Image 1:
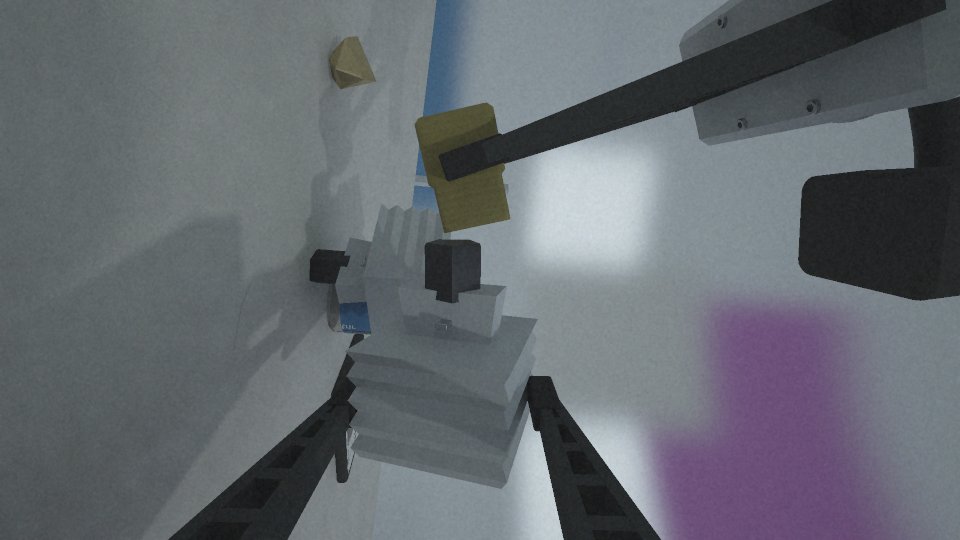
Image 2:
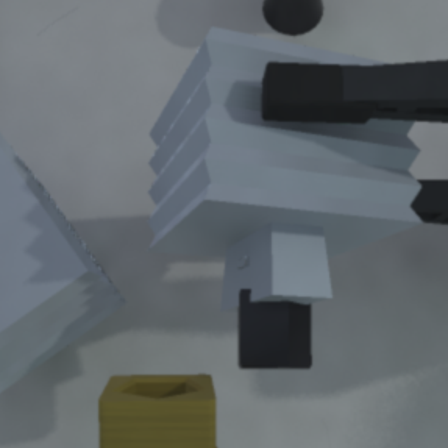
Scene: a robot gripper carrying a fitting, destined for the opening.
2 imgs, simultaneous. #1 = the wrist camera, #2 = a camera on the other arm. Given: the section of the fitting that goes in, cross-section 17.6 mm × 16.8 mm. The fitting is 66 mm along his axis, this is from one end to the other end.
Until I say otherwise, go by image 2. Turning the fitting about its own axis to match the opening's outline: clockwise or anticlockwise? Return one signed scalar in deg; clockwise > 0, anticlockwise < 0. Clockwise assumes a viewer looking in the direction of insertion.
+16
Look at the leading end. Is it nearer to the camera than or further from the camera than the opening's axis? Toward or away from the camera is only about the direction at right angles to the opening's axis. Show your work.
Image 2: leading end at (271, 368), opening at (159, 386)
Image 1: leading end at (453, 242), opening at (477, 223)
Let g be the gap along the axis, d the offset away from image 2's camera, and s the offset to the right in image 2
s ≈ 24.9 mm
In image 2 it looks 3.5 mm out along the axis: 0.97 g + 0.23 d - 0.02 s = 3.5
In image 1 it looks -8.8 mm across the axis (right is positive): -1.0 d + 0.02 s = -8.8
Solving: g = 1.9 mm, d = 9.3 mm
So: Further
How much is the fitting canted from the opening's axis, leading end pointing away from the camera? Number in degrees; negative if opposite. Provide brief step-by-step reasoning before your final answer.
If it were straight, the fitting would be seen about 78° from end-on
It's seen about 91° from end-on
Its rear end leans 91 - 78 = 13° further from the camera, so its leading end points nearer to the camera
So: -13
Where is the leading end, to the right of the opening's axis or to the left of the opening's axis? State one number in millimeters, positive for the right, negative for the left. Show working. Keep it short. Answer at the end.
Leading end at (271, 368), opening at (159, 386)
Gap along the axis ≈ 2.0 mm
Pushed straight in, it lands at (271, 377)
Its miss has a component of 111.9 px to the right
Scale that way ≈ 4.5 px/mm
Offset = 111.9 / 4.5 = 24.9 mm
So: +24.9
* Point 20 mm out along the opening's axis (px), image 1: (488, 273)
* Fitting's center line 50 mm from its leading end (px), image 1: (453, 386)
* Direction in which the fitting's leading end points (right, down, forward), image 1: [0.02, -0.98, -0.19]
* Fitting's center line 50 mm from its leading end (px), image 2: (270, 159)
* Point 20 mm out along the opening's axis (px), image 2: (158, 293)
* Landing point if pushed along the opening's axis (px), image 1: (451, 235)
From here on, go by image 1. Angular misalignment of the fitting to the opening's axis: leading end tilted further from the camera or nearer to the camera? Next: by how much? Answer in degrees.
0°
